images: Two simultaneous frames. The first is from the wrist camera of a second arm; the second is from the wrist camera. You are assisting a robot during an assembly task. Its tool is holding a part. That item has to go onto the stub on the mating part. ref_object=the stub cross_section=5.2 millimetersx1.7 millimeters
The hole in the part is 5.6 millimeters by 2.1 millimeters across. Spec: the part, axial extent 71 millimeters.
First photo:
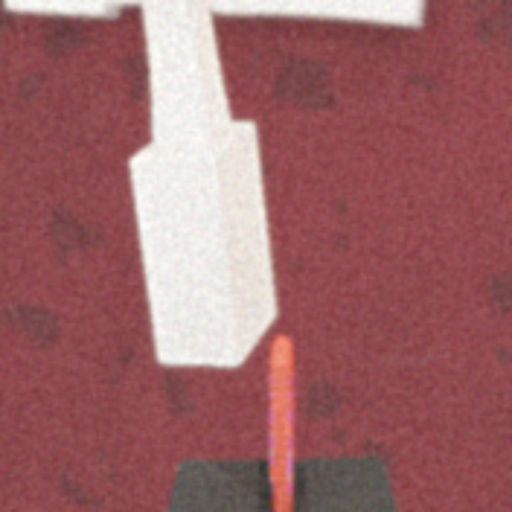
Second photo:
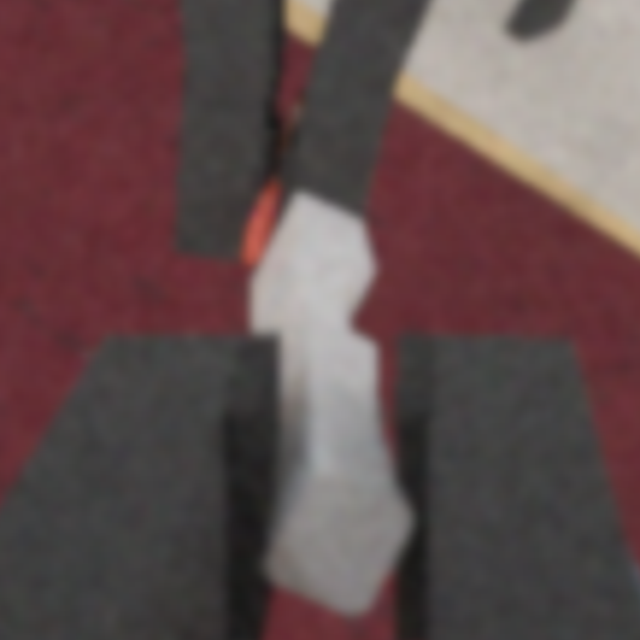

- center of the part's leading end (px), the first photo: (219, 340)
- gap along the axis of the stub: 0.6 mm
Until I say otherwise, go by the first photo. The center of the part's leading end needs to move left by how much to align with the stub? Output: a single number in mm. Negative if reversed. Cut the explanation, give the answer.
-5.3
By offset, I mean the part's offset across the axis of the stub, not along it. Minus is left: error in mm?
-5.3 mm
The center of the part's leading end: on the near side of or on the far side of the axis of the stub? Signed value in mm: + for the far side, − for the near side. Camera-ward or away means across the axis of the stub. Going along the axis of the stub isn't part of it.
0.4
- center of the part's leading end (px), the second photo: (307, 254)
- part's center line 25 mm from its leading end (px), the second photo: (315, 327)
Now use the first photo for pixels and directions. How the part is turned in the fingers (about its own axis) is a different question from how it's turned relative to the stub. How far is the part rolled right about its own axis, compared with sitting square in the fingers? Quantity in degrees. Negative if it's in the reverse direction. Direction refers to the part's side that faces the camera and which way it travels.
-26
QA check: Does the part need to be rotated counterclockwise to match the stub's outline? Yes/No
Yes
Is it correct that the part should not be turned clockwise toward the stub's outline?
Yes
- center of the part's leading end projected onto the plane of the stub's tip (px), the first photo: (219, 346)
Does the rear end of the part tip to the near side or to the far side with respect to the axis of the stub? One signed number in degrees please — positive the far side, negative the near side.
1
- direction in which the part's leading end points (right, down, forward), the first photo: [0.10, 0.95, 0.31]
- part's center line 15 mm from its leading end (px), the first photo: (198, 175)
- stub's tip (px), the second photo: (255, 242)
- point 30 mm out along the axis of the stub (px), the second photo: (222, 321)
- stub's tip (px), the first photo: (280, 347)
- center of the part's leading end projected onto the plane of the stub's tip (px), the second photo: (307, 253)
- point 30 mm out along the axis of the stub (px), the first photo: (277, 4)
